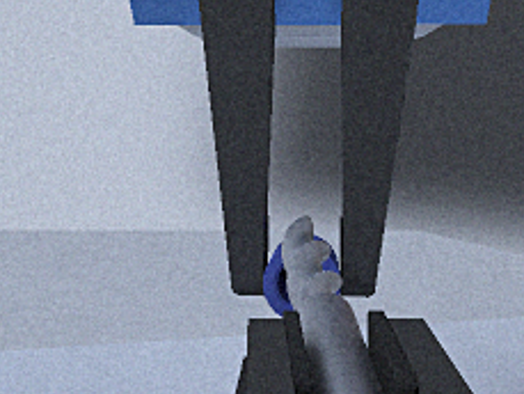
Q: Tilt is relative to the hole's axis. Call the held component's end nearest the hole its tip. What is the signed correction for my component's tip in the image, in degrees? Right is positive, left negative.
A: 4°

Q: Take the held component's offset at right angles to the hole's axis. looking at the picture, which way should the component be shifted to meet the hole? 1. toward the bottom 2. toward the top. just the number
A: 1

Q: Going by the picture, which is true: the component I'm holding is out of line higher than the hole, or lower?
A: higher

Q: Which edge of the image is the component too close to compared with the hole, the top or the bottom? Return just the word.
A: top

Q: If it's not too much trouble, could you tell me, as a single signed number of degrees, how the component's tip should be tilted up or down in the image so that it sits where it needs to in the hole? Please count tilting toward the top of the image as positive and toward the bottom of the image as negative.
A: -8°
